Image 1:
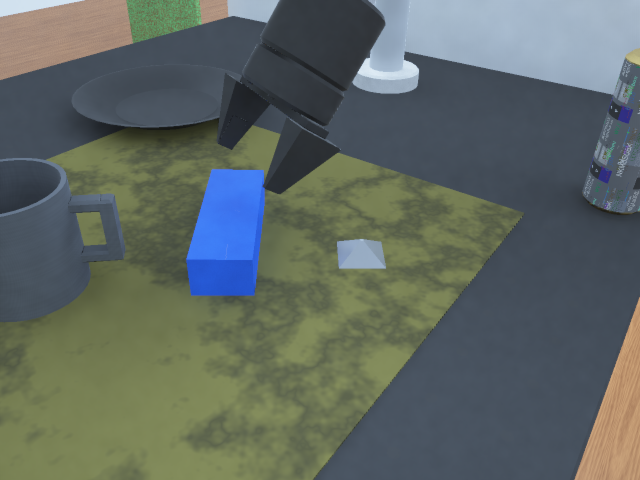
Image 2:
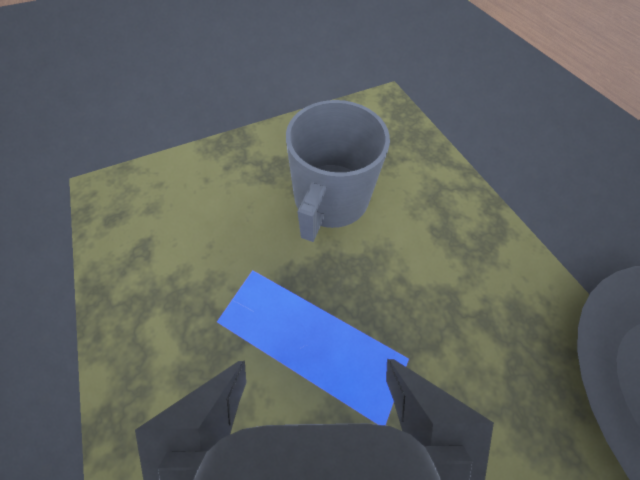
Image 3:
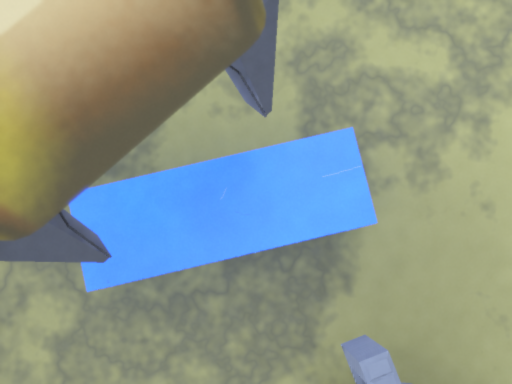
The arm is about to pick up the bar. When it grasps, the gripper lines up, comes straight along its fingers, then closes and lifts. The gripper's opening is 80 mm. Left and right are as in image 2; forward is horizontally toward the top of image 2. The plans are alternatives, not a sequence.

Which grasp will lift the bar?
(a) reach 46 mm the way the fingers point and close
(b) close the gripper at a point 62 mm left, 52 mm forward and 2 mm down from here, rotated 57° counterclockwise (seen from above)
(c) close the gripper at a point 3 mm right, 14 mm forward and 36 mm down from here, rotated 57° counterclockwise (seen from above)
(c)

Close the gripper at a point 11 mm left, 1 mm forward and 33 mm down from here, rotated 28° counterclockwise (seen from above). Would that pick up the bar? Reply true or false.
false

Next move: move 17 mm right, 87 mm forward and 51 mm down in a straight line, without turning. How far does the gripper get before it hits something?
About 54 mm
